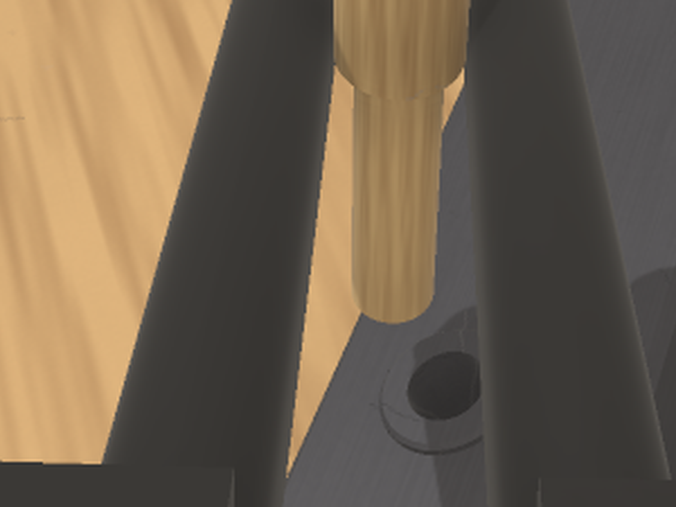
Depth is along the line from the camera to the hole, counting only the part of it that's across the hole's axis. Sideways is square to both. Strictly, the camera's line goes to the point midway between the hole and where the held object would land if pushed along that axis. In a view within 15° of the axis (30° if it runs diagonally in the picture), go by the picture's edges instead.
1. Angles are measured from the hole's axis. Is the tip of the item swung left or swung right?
It's swung left.
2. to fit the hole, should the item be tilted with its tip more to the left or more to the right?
right
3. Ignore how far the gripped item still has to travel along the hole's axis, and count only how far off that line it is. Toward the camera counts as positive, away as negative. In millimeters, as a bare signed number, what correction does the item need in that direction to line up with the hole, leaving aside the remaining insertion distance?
1
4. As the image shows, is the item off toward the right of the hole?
No
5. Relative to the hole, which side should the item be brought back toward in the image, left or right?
Right
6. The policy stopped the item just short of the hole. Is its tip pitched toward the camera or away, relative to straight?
Its tip is pitched away from the camera.
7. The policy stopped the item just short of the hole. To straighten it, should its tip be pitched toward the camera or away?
Its tip should be pitched toward the camera.
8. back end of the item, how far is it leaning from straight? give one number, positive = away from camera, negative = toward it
-8°
